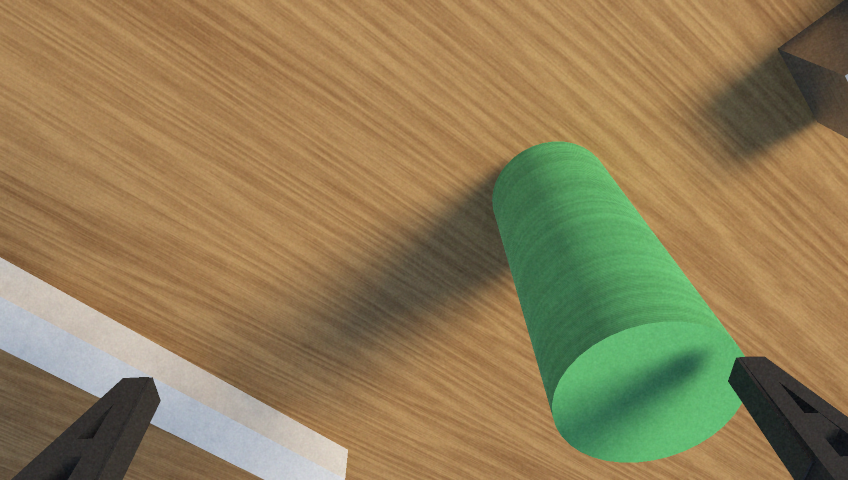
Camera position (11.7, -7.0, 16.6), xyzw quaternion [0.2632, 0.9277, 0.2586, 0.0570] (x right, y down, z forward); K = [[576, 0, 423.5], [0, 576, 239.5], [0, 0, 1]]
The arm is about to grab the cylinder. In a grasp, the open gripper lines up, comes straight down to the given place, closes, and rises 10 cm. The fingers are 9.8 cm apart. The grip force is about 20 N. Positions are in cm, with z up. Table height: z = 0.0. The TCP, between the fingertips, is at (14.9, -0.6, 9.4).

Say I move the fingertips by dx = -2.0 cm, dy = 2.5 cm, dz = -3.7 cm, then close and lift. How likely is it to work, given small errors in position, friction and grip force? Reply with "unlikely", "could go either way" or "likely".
likely

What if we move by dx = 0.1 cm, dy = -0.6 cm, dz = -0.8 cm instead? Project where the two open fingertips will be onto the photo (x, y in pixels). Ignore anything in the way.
(147, 334) and (696, 316)

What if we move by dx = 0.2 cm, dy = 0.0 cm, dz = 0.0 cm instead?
(148, 393) and (720, 373)
